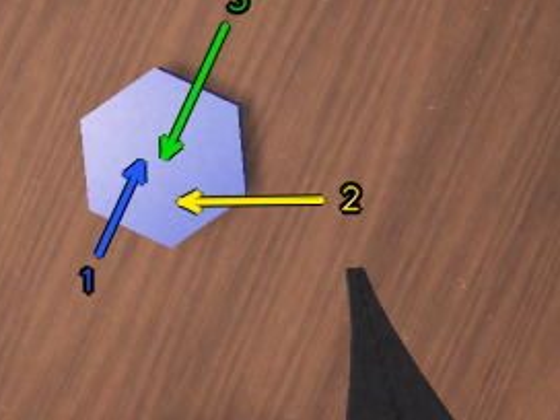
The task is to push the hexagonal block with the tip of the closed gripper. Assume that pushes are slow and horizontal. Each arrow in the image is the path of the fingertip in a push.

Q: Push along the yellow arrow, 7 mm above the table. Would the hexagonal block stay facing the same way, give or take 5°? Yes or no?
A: No
